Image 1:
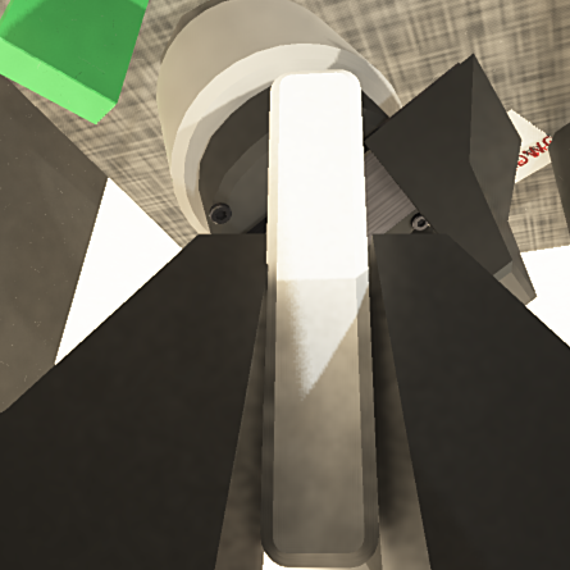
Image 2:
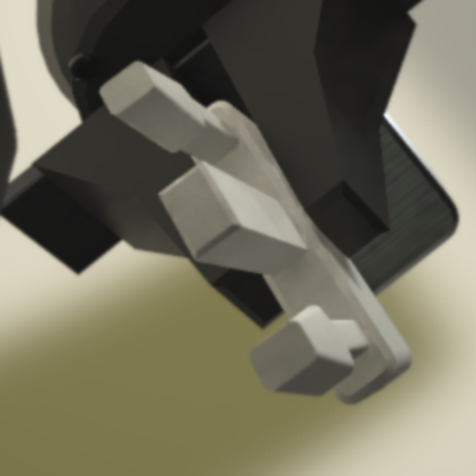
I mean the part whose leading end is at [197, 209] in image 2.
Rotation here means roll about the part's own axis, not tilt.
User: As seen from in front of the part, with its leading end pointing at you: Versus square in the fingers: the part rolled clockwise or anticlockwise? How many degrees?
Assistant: 0.7° clockwise
